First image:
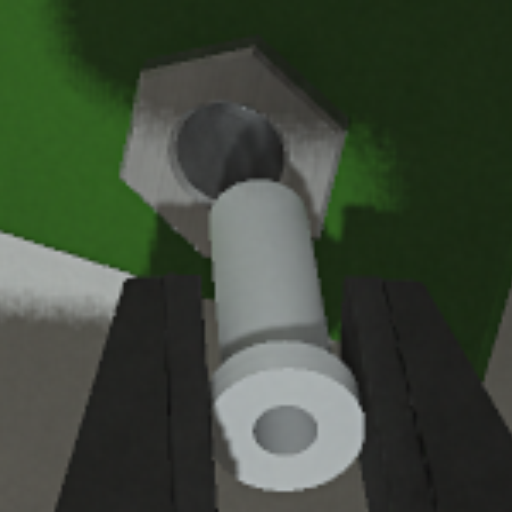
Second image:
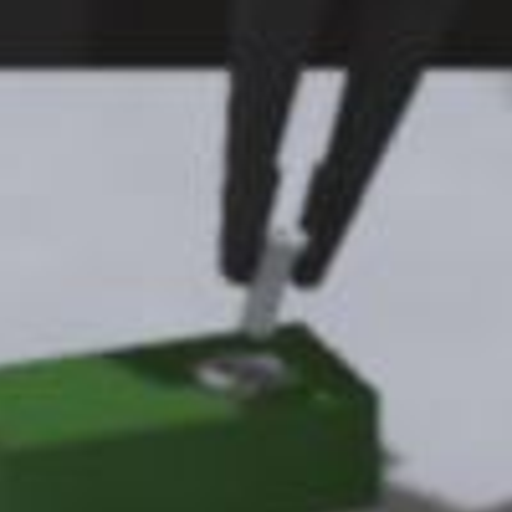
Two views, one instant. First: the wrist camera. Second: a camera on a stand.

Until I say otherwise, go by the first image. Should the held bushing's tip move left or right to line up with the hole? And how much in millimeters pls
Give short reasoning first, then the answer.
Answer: Tip at (258, 220), hole at (228, 157)
Gap along the axis ≈ 6.9 mm
Pushed straight in, it lands at (272, 169)
Its miss has a component of 44.8 px right
Scale that way ≈ 14.19 px/mm
Offset = 44.8 / 14.19 = 3.2 mm
Answer: Left, 3.2 mm
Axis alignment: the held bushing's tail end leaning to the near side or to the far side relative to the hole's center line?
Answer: Far side
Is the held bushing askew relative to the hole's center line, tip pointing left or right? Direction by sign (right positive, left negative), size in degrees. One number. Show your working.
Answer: Tip at (258, 220)
10 mm back along its center line: (272, 330)
If it were straight, that would be at (234, 308)
The difference has a component of 43.4 px right
At about 16.9 px/mm, that's 43.4 / 16.9 = 2.6 mm
Its tail end leans asin(2.6 / 10) = 15° that way, so its tip points left
Answer: -15
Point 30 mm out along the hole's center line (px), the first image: (135, 439)
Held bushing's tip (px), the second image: (255, 328)
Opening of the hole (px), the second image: (239, 368)
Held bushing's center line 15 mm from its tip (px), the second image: (277, 246)
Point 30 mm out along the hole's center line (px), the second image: (236, 201)
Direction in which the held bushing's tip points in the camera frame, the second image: [-0.20, 0.82, 0.54]
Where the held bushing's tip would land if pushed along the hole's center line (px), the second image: (256, 365)
